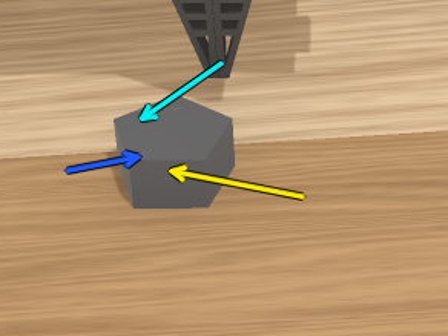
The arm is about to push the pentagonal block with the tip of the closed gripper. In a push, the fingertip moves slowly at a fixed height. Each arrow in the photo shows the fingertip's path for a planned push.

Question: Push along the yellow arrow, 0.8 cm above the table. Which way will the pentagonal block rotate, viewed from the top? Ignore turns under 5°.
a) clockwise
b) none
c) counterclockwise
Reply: a
